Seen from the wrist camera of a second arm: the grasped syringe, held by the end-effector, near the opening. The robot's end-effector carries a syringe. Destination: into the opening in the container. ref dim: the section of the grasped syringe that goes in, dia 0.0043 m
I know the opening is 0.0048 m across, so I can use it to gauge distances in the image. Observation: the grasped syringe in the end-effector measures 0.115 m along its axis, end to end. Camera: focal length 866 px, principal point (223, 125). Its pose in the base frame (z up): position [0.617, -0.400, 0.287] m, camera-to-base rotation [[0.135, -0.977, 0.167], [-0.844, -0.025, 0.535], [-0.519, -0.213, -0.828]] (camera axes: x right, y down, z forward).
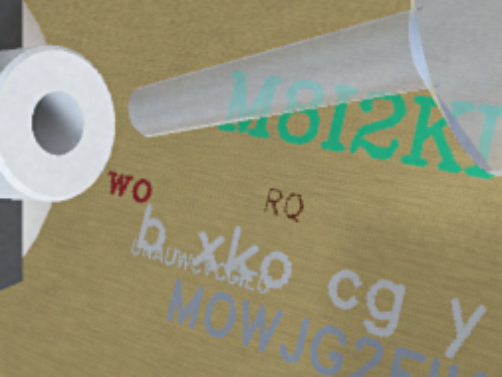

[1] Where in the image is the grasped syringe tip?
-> (146, 111)
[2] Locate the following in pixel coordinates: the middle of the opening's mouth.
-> (58, 123)
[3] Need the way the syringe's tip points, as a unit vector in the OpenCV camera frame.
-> [-0.77, 0.15, 0.62]
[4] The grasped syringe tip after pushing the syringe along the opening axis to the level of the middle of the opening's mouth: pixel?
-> (67, 114)
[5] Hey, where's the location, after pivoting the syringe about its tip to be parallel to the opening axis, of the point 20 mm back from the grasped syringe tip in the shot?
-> (401, 102)
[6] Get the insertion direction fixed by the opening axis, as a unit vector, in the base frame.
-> [0.00, 0.98, -0.18]
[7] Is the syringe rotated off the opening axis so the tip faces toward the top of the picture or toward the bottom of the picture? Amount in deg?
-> Down, 8 deg
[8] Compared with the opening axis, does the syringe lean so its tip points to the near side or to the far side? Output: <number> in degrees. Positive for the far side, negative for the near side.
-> -4
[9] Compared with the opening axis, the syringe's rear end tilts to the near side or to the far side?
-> Far side
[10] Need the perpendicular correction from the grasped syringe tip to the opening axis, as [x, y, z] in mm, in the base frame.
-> [-0.8, 0.1, 0.7]
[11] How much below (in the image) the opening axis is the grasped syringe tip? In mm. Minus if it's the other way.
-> -0.6
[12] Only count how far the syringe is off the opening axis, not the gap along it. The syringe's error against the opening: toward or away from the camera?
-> Away
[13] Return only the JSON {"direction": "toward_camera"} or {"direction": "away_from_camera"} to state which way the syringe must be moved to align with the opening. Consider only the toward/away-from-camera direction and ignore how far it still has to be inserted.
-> {"direction": "toward_camera"}
